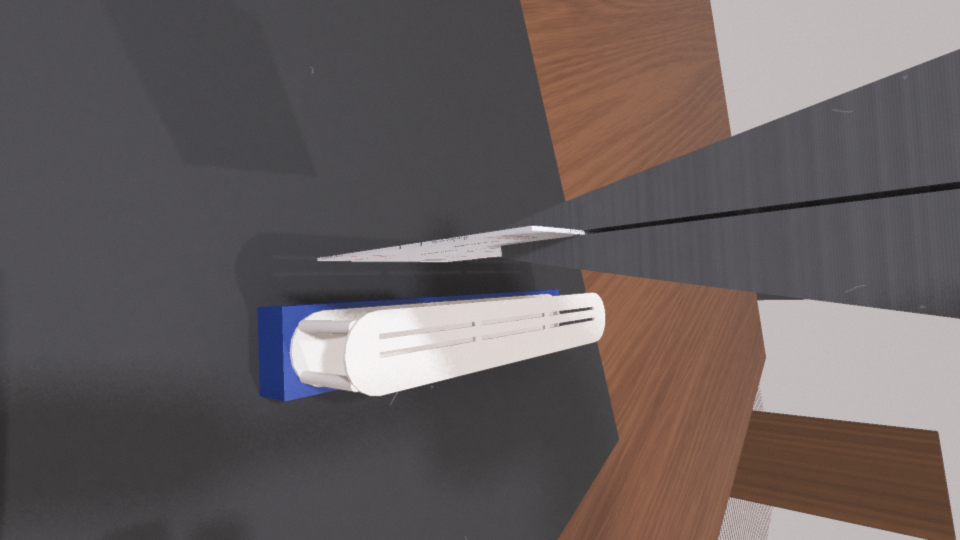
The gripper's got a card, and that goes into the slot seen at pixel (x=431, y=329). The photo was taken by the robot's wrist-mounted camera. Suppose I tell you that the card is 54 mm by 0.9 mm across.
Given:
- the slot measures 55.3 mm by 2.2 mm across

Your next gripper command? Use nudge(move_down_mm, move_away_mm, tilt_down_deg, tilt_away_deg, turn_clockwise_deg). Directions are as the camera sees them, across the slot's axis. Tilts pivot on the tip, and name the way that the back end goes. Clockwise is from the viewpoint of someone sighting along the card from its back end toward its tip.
nudge(26.8, 31.2, 0, 5, 0)

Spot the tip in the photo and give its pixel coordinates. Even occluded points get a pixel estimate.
(388,260)

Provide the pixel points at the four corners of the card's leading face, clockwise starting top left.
(321,258), (442,259), (442,261), (321,261)

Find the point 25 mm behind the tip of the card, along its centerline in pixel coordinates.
(434,254)

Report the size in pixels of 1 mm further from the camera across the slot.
1.7

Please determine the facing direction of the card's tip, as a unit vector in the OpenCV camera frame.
[-0.71, 0.06, 0.70]

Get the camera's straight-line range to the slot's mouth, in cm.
20.8 cm

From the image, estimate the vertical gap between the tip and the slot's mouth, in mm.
10.1

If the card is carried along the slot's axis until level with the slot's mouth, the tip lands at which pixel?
(370,262)

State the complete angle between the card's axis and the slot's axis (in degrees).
5
